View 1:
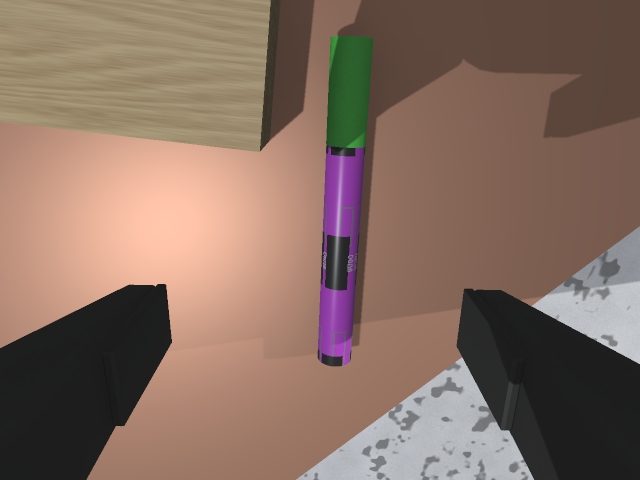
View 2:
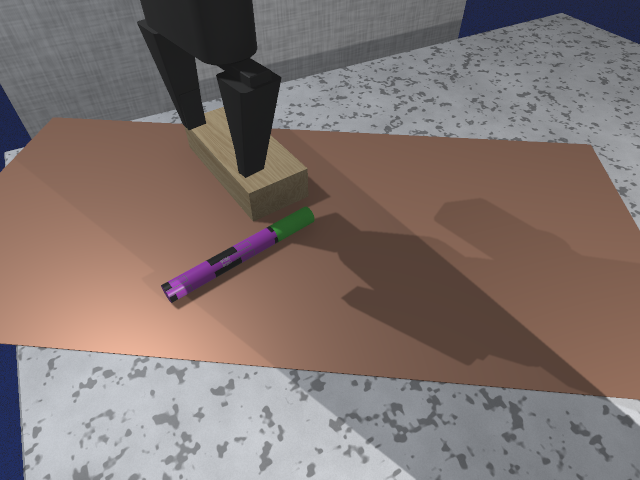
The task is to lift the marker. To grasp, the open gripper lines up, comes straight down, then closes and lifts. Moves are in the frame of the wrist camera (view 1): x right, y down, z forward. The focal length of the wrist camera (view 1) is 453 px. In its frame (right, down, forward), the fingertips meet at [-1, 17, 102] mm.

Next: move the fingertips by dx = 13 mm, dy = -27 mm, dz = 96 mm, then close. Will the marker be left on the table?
No.

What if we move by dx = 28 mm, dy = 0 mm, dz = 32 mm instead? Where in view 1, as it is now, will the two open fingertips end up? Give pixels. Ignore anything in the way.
[302, 295] and [521, 298]

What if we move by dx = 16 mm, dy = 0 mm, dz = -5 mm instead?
[235, 317] and [539, 321]
